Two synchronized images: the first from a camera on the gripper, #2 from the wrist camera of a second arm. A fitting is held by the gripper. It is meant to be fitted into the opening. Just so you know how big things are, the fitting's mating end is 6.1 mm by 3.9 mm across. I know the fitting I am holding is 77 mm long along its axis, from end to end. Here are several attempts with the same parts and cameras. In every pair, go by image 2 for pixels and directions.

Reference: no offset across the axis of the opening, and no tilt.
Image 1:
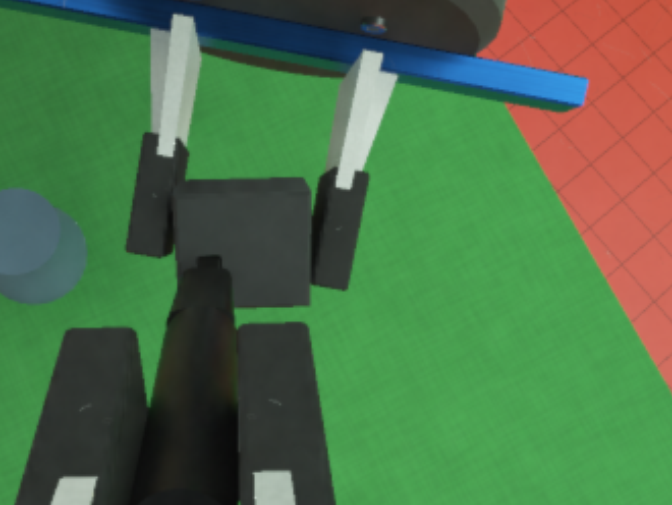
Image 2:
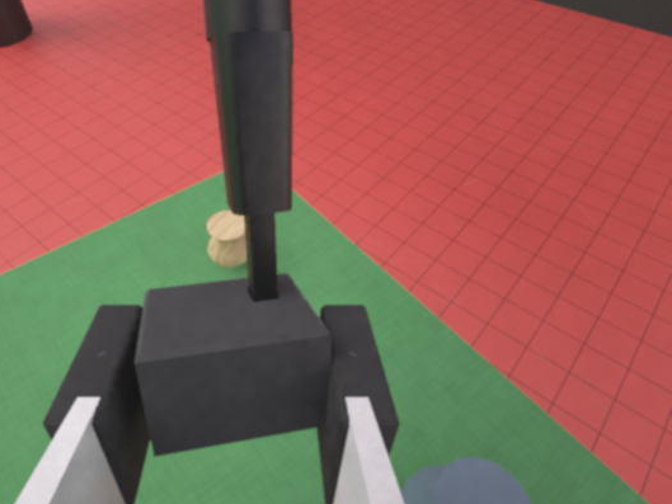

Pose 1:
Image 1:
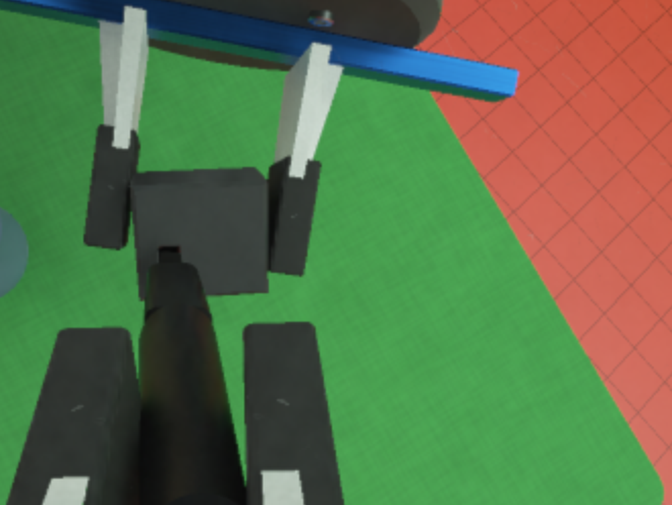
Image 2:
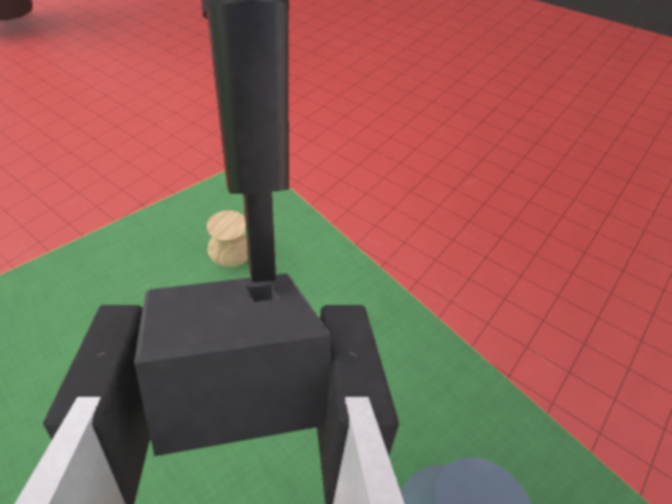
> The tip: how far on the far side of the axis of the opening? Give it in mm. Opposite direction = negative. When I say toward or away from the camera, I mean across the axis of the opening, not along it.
0.0
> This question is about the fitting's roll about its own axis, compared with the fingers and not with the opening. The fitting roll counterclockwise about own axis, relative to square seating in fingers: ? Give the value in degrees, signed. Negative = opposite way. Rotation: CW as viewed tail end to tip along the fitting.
-4
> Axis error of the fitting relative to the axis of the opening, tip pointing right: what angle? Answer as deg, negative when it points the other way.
0
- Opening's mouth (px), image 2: (263, 291)
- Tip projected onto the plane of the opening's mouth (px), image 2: (263, 292)

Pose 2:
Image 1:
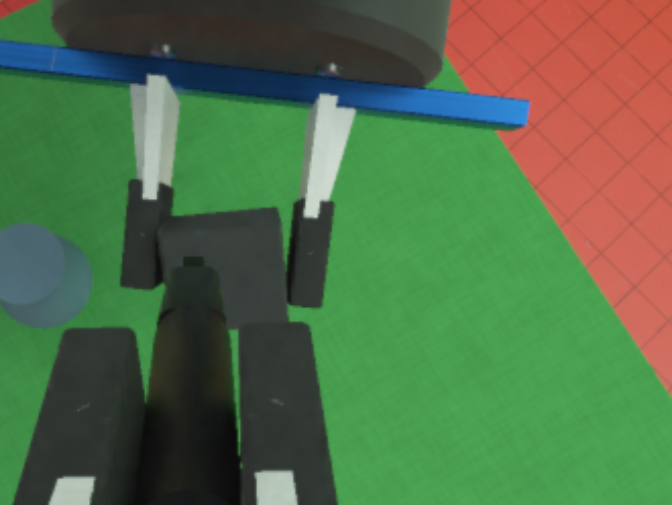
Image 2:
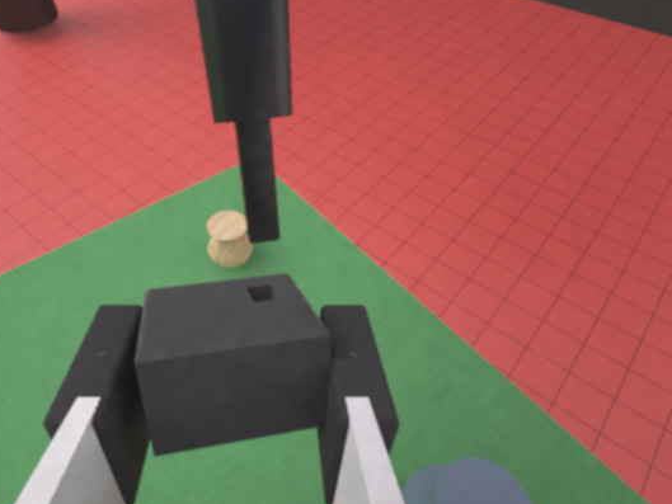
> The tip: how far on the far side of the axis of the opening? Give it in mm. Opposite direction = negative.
-10.4
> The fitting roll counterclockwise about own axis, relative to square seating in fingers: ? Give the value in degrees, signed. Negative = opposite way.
-2
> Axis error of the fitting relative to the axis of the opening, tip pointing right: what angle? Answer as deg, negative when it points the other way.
3
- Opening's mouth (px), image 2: (263, 291)
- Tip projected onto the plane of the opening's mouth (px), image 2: (267, 321)
